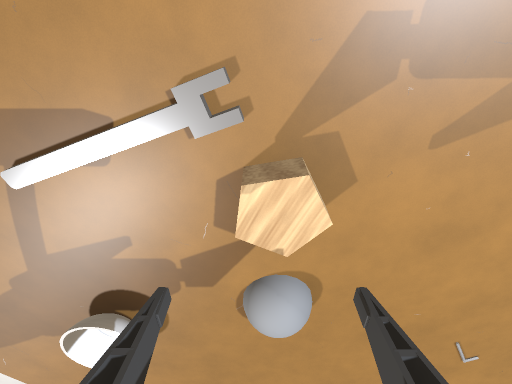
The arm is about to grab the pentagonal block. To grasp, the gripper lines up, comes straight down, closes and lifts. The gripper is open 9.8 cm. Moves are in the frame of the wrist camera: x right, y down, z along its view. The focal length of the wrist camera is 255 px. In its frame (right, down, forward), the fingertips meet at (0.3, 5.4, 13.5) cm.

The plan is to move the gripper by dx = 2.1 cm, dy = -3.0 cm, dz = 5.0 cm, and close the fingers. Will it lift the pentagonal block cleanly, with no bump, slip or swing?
Yes.

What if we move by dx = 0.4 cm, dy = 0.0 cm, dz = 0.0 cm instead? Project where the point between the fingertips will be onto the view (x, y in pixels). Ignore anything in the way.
(268, 293)

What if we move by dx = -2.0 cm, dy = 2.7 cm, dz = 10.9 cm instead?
(238, 276)

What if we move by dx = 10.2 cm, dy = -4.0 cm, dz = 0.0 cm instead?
(453, 217)

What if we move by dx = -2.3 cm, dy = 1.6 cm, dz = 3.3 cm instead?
(226, 298)

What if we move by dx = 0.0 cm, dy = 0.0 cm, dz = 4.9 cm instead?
(260, 266)

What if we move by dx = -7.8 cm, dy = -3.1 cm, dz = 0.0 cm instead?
(114, 234)

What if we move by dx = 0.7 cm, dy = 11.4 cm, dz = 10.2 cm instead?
(266, 371)

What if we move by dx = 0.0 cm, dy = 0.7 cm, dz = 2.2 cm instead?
(261, 290)
